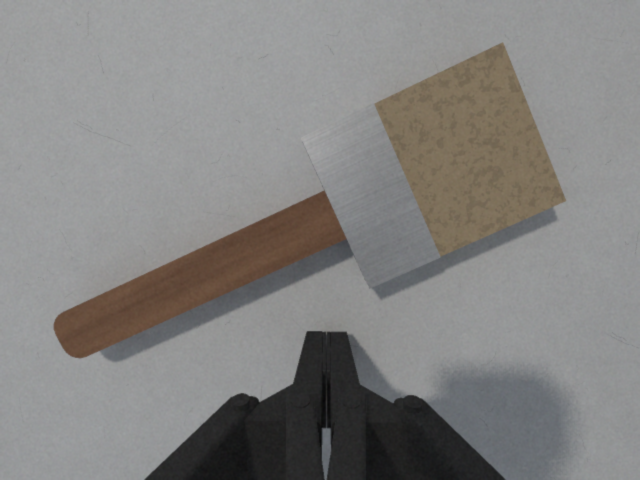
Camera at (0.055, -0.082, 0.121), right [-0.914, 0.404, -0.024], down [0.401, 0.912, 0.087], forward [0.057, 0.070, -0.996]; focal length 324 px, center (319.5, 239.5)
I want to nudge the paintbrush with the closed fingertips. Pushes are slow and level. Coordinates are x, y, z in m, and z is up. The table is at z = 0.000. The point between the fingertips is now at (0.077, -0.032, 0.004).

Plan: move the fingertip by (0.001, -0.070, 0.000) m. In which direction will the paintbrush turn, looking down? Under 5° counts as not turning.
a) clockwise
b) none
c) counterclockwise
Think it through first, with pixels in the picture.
The push goes from (326, 356) to (245, 186).
In the picture, it goes mostly up.
The center of mass is at (342, 211).
The push's line passes left of the center of mass.
Pushing up, left of the center of mass, turns it clockwise.
Answer: a

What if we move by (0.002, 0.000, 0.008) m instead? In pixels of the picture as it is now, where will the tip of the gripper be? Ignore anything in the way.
(320, 369)
